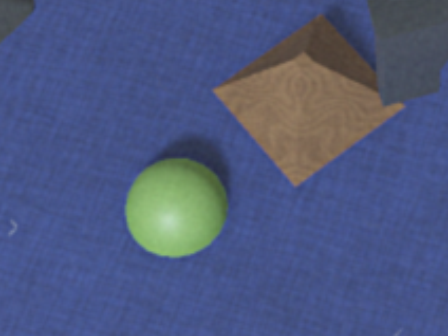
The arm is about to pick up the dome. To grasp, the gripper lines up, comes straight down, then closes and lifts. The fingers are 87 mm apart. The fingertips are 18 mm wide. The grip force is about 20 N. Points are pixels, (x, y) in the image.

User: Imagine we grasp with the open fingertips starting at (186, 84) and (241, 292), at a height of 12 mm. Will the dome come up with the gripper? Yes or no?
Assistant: No
